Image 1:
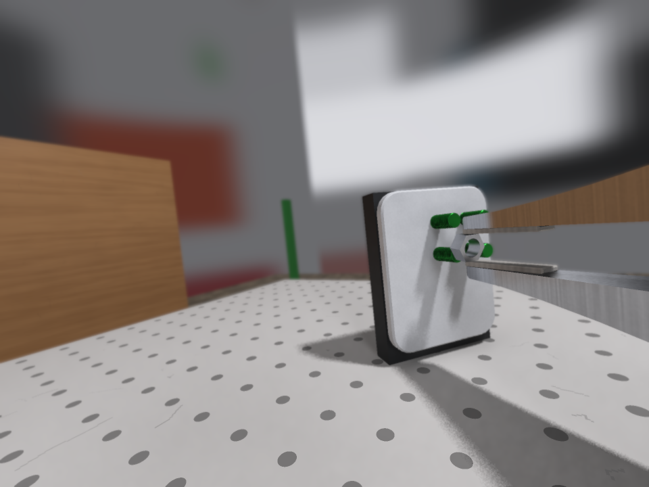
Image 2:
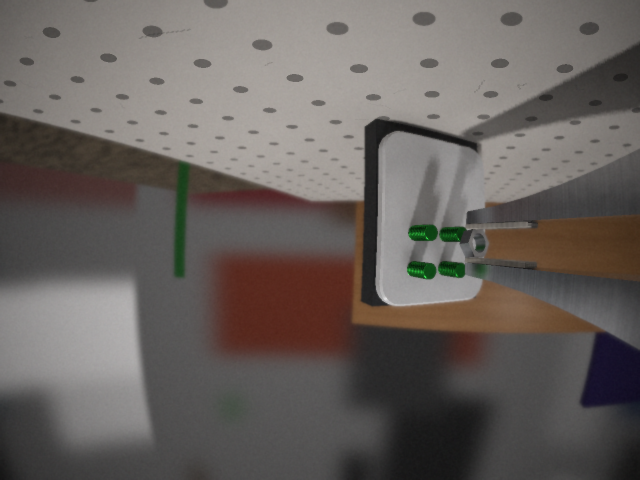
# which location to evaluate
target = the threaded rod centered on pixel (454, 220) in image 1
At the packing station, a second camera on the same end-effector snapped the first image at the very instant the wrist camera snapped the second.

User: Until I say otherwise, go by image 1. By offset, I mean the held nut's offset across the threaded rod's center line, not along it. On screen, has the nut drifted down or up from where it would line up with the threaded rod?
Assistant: Down
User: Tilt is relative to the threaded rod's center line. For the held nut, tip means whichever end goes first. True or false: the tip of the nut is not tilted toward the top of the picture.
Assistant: False
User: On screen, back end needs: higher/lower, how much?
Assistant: Higher, 7°
